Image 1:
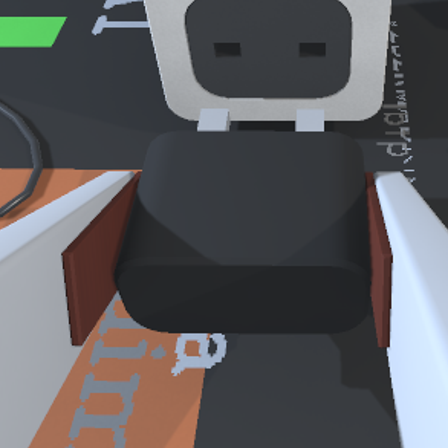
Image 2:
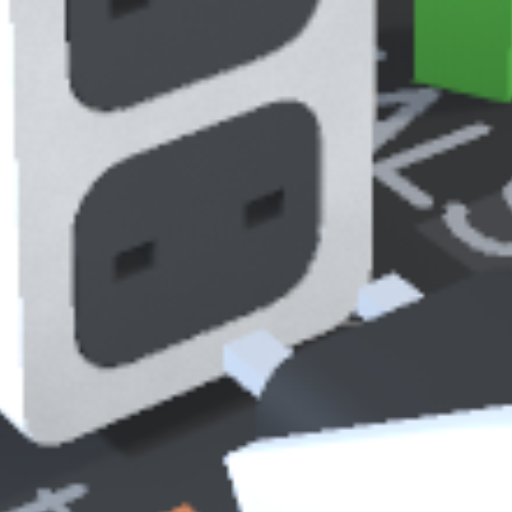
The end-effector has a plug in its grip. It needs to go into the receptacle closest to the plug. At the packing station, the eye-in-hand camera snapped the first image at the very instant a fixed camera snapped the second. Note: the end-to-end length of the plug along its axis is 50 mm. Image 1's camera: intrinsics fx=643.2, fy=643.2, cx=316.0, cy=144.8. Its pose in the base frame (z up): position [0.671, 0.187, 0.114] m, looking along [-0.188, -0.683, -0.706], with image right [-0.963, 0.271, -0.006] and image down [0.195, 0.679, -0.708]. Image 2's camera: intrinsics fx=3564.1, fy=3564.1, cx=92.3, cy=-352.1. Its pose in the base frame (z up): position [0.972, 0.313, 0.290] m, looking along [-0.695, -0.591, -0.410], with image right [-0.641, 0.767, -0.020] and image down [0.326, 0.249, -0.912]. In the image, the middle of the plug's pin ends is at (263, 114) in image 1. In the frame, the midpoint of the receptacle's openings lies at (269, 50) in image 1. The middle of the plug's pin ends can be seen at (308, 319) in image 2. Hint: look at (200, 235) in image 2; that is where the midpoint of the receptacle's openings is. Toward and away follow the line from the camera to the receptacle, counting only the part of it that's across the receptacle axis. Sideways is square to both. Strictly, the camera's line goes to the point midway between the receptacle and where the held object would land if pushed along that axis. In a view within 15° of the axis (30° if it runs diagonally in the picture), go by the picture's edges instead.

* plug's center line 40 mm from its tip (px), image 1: (248, 256)
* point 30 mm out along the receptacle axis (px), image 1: (261, 129)
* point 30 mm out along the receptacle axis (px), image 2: (332, 338)
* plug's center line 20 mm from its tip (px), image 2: (401, 392)
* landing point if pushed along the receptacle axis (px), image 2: (200, 234)
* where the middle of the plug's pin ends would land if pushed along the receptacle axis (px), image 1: (269, 50)
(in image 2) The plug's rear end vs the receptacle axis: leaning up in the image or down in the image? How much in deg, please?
0.0 degrees
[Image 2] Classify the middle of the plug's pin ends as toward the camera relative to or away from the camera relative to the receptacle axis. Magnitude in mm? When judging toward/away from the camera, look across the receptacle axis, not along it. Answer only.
0.0 mm
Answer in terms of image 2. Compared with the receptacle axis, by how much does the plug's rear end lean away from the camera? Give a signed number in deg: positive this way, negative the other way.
0.0
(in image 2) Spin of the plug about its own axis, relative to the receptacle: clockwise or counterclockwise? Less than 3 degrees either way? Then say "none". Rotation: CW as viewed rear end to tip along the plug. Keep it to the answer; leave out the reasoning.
none
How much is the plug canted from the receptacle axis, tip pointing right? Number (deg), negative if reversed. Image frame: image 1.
0.0
